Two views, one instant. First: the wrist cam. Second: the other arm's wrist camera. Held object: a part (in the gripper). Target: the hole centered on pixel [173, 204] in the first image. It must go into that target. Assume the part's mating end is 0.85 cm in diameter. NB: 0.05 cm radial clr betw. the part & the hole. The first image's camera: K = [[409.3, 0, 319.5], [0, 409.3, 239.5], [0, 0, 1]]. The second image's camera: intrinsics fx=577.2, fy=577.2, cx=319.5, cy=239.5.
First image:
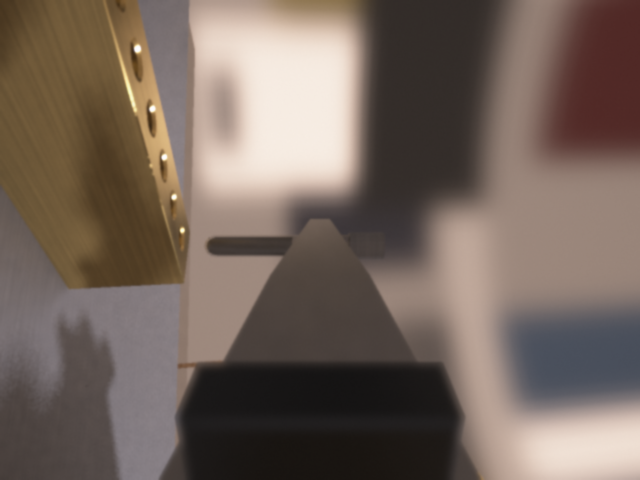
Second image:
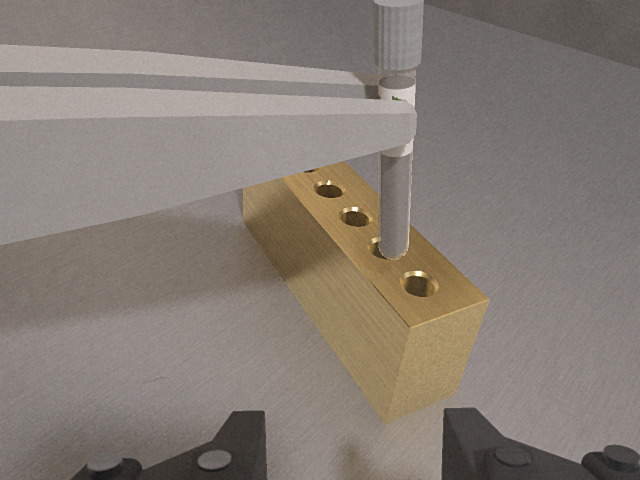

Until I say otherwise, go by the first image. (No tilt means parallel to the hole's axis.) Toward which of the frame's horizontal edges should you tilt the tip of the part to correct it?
Toward the bottom edge
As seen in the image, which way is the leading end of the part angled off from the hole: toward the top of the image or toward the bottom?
top
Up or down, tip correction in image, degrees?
Down 2°
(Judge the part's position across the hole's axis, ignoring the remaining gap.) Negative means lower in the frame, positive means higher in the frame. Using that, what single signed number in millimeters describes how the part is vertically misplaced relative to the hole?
-16.2 mm
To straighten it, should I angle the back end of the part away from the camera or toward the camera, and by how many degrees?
Away from the camera, 8 degrees
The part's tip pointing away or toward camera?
away
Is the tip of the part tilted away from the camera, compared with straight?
Yes
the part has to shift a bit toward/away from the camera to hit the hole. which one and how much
toward, 4.2 mm
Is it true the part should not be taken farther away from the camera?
Yes
